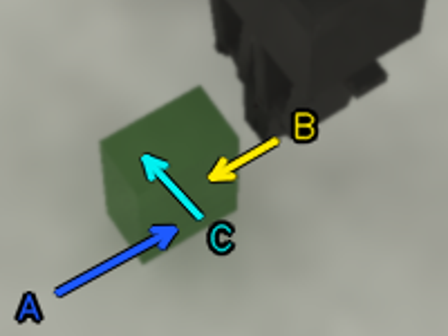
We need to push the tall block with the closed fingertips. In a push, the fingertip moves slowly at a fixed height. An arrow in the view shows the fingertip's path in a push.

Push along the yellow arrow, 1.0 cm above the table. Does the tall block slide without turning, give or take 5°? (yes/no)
yes
